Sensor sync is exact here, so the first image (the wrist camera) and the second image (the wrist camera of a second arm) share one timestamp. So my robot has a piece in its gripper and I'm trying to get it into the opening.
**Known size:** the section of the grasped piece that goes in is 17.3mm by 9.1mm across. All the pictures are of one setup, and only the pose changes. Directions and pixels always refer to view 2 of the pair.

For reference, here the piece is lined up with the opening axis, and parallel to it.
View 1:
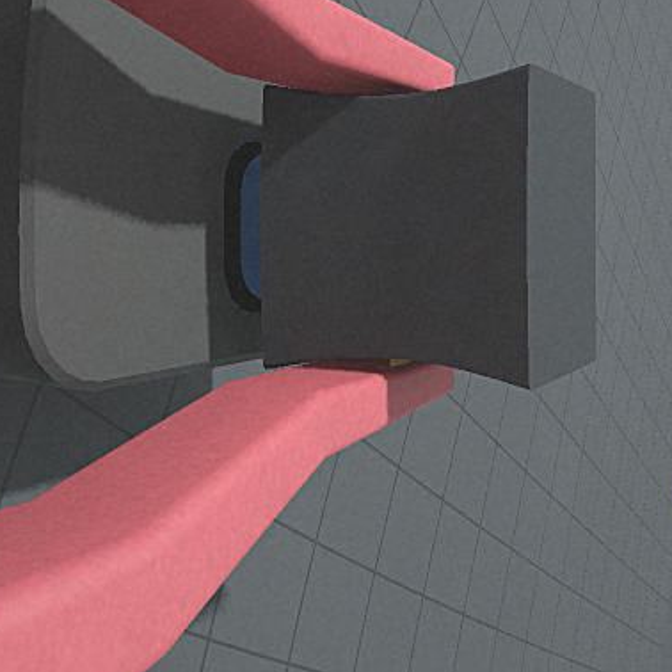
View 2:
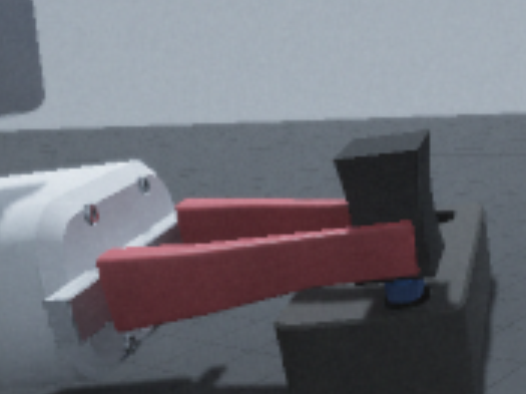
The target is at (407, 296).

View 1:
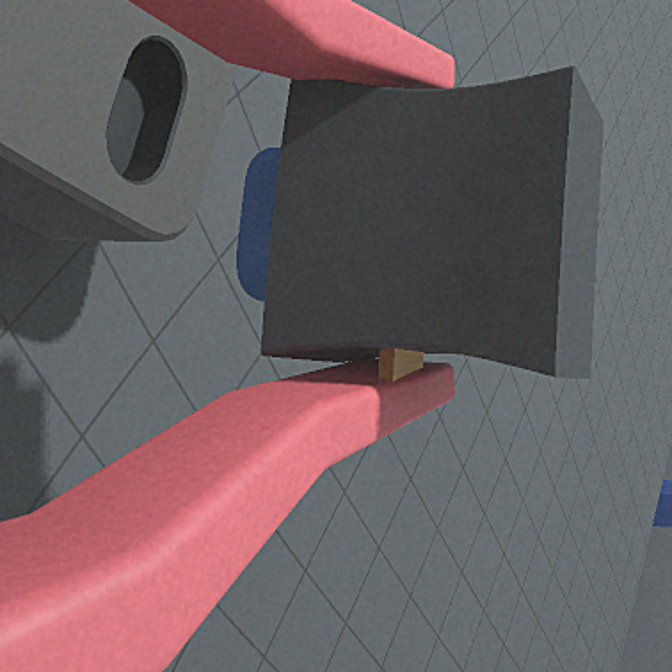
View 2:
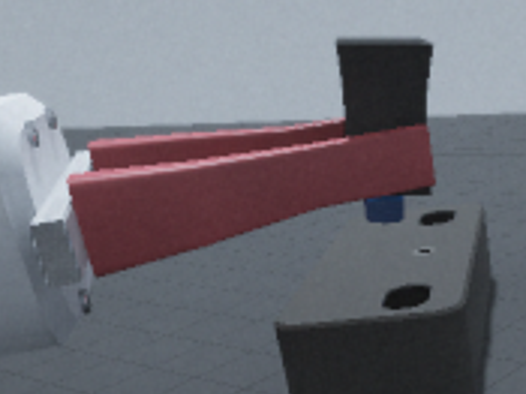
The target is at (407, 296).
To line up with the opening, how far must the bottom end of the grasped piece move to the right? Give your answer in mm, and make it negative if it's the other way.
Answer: 2

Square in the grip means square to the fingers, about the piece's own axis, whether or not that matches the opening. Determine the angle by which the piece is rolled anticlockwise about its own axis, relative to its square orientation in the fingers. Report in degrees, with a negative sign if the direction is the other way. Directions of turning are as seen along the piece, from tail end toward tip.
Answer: -9.9

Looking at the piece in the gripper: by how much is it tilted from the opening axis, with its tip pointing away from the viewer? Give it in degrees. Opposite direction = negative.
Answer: 0.0

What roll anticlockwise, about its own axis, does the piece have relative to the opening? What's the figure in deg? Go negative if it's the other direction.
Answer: 10.3
